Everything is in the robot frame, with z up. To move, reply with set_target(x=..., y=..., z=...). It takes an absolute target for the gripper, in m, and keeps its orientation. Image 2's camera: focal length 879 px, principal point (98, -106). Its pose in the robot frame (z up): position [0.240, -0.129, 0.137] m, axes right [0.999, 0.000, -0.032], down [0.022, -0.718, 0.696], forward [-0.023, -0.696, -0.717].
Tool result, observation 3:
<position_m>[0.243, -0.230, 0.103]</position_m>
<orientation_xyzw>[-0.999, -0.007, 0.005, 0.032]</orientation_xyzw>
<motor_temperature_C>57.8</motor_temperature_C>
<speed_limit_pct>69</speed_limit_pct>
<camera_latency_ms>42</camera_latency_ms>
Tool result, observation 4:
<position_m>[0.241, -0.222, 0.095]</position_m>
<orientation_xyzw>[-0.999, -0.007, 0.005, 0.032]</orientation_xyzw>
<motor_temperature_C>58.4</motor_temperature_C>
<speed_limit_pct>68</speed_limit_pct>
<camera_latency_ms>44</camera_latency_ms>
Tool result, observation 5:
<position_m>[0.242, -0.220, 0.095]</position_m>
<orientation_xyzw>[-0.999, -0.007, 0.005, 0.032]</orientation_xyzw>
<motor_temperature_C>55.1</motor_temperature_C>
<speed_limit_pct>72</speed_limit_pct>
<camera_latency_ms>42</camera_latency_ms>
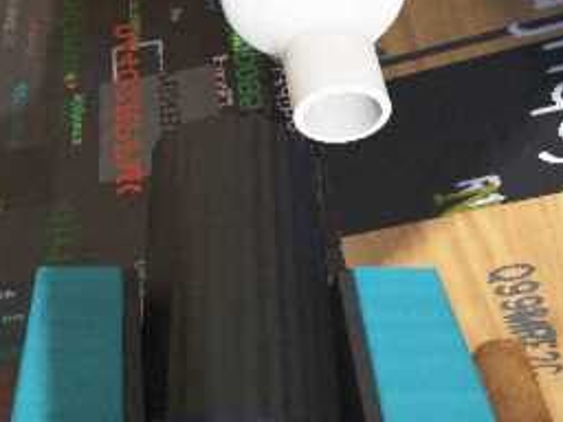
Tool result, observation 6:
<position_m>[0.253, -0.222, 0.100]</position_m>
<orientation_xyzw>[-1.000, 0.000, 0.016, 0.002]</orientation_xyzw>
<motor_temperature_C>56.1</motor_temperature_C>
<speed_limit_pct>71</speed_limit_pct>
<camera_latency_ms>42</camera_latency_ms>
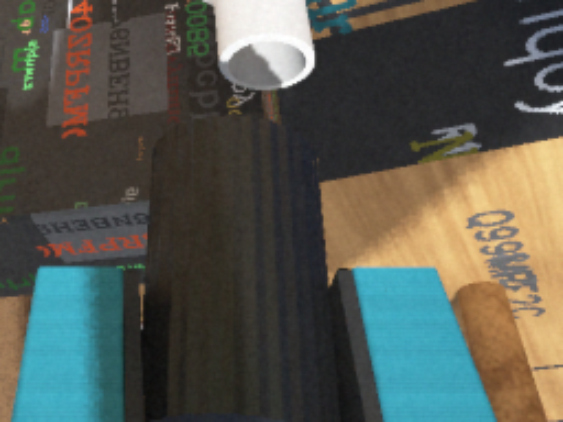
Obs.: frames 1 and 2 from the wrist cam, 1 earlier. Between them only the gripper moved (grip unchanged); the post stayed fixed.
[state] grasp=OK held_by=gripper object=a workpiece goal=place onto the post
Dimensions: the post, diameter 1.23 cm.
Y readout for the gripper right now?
-0.222 m
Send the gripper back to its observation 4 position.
set_target(x=0.241, y=-0.222, z=0.095)
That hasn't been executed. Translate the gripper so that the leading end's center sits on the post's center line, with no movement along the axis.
set_target(x=0.258, y=-0.222, z=0.100)
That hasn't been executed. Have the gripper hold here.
set_target(x=0.253, y=-0.222, z=0.100)
